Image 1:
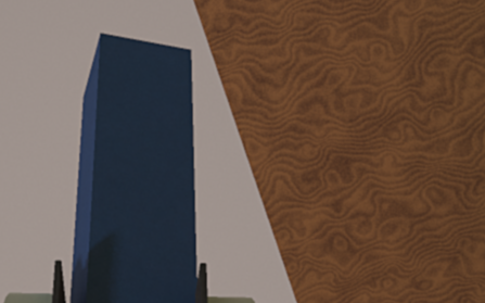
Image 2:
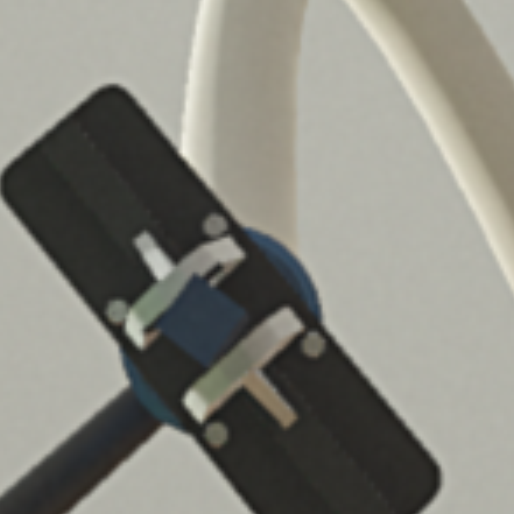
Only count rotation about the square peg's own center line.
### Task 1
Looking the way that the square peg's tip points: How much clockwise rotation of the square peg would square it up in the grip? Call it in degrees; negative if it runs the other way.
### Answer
-13
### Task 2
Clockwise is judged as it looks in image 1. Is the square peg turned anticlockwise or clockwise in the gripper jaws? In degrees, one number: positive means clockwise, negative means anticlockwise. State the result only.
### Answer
+13
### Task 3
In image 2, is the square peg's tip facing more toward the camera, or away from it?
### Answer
toward
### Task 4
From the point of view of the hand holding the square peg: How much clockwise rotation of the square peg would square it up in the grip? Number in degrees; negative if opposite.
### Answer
-13
